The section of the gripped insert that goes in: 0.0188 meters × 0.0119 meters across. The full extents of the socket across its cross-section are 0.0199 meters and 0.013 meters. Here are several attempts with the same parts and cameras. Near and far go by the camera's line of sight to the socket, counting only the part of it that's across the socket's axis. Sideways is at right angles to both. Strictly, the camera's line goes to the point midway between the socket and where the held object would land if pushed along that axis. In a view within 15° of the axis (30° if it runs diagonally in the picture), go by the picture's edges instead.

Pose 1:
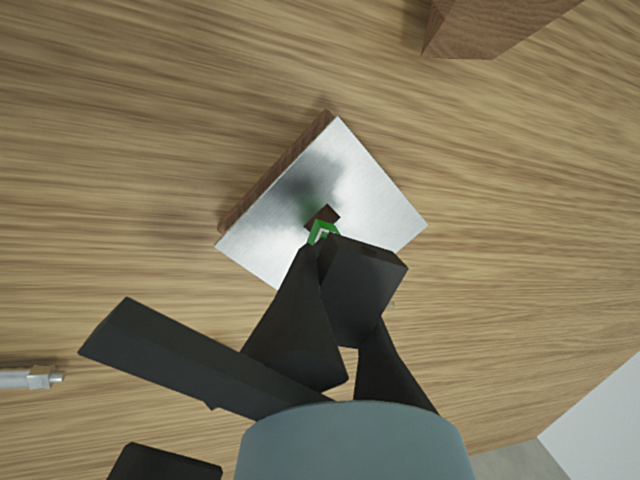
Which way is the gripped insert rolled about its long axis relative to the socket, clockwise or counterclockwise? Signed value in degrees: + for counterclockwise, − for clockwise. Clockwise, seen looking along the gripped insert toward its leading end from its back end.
+23
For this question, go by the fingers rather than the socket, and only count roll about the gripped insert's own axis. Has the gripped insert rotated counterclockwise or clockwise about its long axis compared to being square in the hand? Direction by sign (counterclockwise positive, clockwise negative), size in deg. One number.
+23
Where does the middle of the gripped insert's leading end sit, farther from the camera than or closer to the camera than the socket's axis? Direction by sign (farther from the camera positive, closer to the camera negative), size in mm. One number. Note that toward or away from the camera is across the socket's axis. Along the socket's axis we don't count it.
+2.1
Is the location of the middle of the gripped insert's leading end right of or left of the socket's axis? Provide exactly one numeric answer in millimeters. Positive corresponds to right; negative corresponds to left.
-5.0

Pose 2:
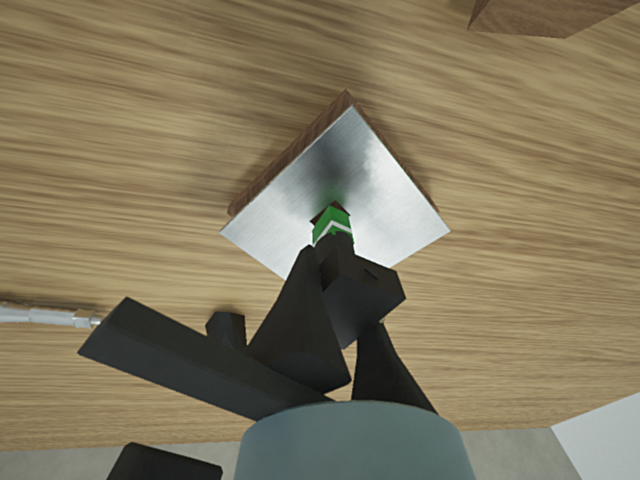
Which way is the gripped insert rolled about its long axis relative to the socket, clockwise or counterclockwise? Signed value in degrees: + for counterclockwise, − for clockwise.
+17
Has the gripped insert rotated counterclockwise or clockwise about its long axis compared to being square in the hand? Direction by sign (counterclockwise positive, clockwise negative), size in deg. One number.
+17
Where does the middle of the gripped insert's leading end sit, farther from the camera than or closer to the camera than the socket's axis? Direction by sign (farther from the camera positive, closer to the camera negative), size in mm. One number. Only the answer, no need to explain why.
0.0
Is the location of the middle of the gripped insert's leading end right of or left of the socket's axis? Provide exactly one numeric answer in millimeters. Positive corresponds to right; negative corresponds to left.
-0.2

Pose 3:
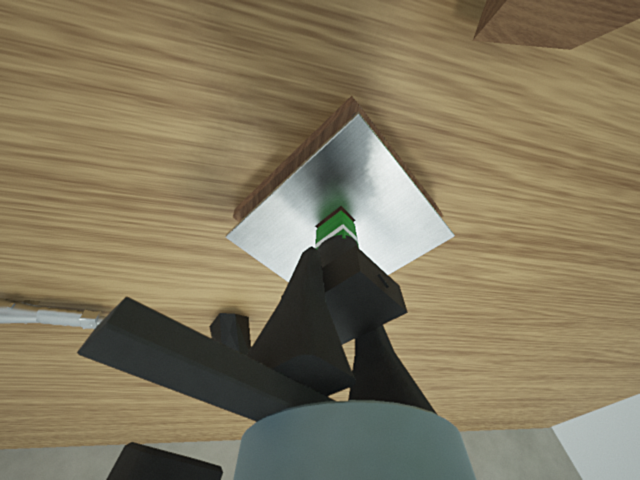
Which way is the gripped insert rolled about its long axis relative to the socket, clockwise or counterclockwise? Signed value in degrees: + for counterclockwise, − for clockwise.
0
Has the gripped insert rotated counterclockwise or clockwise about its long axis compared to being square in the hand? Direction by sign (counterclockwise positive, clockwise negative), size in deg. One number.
0
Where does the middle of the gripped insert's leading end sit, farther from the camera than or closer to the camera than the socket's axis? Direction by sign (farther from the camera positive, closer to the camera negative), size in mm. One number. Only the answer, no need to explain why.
0.0
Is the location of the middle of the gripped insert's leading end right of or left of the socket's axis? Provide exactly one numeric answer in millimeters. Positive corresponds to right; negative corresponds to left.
0.0

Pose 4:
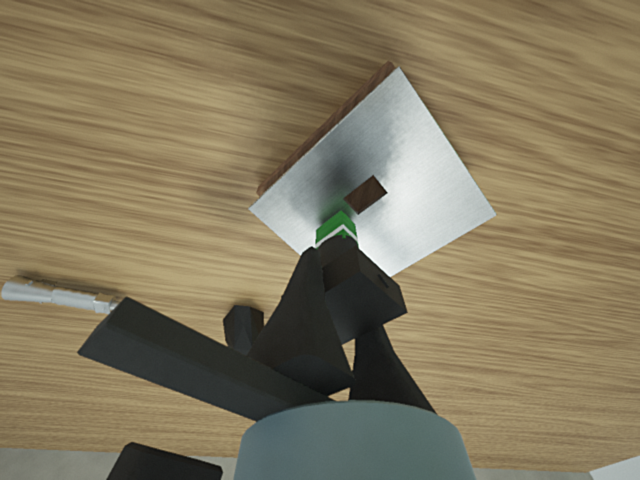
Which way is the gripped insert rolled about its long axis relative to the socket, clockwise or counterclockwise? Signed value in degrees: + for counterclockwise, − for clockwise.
0
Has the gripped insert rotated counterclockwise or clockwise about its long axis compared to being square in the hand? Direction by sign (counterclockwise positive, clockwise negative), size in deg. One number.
0
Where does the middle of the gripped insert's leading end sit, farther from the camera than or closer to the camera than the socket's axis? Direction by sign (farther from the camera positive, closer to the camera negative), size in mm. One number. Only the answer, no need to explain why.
+15.9
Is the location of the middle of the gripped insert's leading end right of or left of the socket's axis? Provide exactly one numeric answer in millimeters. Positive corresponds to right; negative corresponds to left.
-16.9

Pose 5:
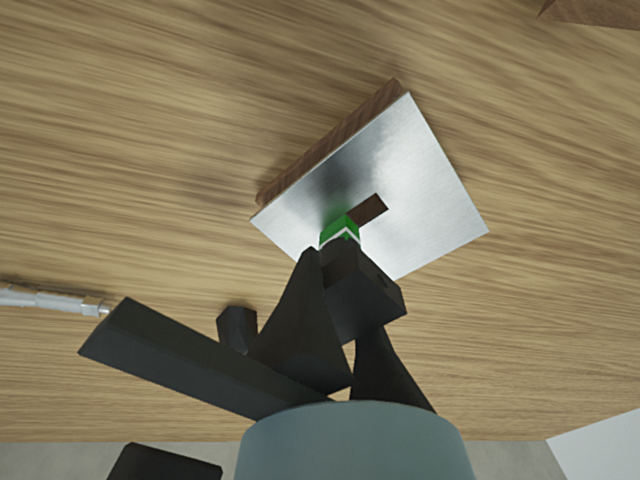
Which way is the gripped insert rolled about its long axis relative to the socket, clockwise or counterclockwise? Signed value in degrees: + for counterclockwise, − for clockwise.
+3
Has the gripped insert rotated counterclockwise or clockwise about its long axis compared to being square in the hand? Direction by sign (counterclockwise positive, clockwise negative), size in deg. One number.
0
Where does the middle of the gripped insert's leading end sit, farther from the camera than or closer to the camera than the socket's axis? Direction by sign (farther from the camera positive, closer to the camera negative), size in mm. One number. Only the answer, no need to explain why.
+8.8
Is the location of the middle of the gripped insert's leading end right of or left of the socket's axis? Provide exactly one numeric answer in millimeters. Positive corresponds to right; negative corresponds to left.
-16.3

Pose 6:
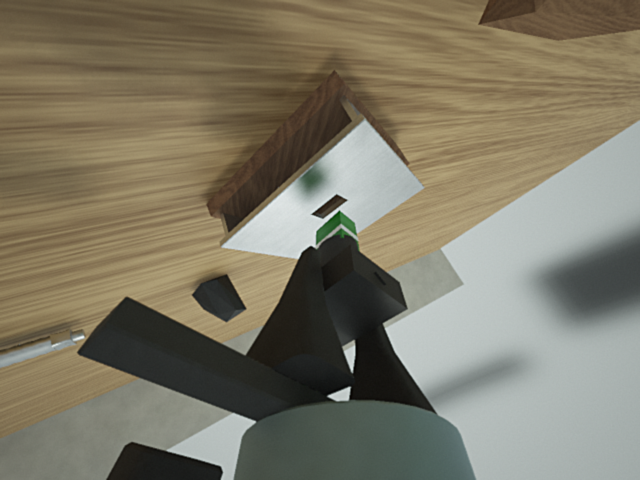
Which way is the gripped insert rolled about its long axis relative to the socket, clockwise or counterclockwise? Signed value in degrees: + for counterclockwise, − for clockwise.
+5
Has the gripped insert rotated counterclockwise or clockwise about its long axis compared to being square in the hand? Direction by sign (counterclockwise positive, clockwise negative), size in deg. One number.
+5
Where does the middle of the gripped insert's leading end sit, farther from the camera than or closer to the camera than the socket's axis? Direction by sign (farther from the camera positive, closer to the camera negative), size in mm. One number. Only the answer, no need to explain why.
-1.1
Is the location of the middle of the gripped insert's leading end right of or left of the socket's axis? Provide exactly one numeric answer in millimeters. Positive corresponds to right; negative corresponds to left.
-1.7

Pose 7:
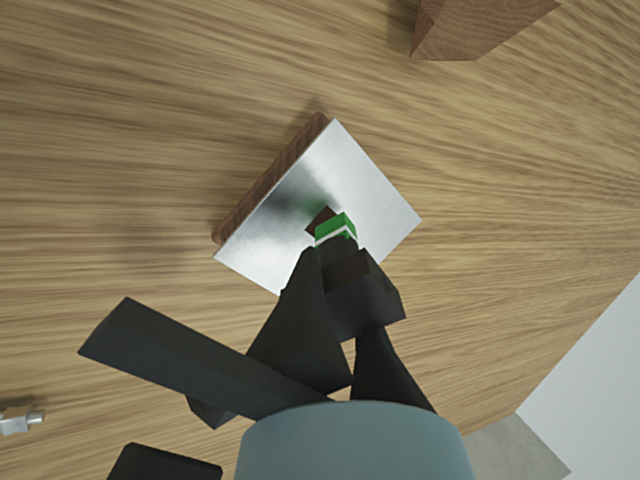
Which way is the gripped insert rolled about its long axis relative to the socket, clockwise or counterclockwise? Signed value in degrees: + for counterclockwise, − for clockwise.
-8
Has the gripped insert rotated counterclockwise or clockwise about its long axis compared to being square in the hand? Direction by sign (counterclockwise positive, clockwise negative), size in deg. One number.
-8
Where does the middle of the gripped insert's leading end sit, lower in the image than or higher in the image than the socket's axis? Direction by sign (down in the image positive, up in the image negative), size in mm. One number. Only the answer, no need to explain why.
-3.1
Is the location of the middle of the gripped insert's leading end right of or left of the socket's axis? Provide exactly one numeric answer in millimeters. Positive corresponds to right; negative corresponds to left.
+3.5

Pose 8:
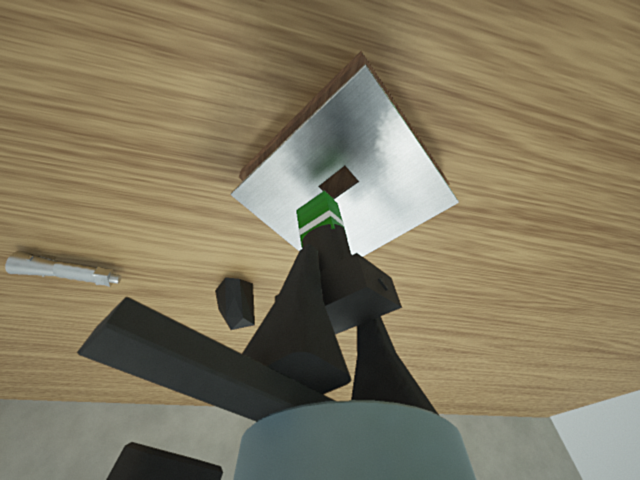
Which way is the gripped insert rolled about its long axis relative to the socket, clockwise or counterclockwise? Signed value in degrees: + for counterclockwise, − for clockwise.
-4
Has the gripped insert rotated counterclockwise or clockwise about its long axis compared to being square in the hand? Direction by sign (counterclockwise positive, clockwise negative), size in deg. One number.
-5
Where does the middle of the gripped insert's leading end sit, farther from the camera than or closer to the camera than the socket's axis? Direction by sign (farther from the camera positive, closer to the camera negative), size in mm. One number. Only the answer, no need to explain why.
+2.8
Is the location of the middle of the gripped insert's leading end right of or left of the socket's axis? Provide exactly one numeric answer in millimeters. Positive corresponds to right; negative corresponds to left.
-10.8
